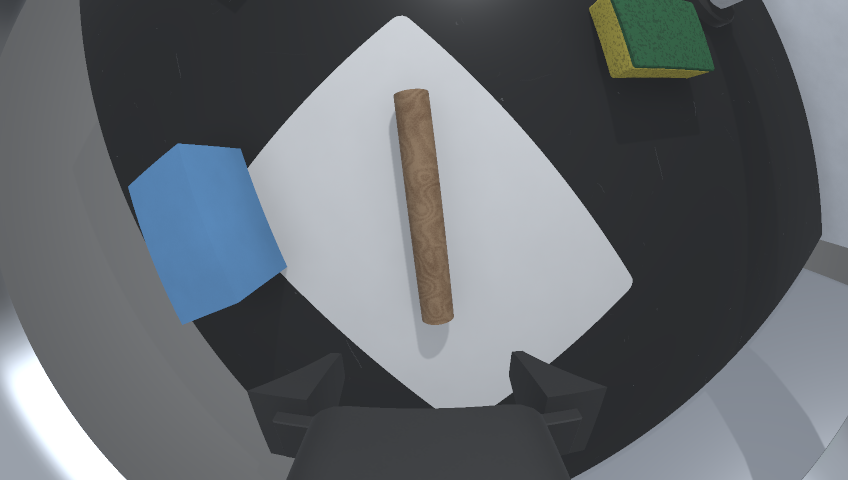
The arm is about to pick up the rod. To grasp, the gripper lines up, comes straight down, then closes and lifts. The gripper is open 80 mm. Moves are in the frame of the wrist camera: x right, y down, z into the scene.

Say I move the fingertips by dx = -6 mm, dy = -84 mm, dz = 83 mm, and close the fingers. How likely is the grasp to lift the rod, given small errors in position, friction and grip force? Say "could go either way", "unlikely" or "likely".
likely

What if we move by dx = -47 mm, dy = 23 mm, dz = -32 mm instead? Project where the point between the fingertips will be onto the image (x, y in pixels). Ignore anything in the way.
(314, 437)

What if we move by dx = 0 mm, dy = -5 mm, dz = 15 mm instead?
(426, 347)

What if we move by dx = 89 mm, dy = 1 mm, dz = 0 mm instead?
(597, 355)

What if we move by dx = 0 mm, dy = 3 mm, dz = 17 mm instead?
(426, 359)

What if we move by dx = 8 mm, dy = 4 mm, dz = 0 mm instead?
(443, 374)

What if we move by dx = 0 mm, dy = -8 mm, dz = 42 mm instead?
(426, 327)

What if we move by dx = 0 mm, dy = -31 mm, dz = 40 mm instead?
(426, 290)
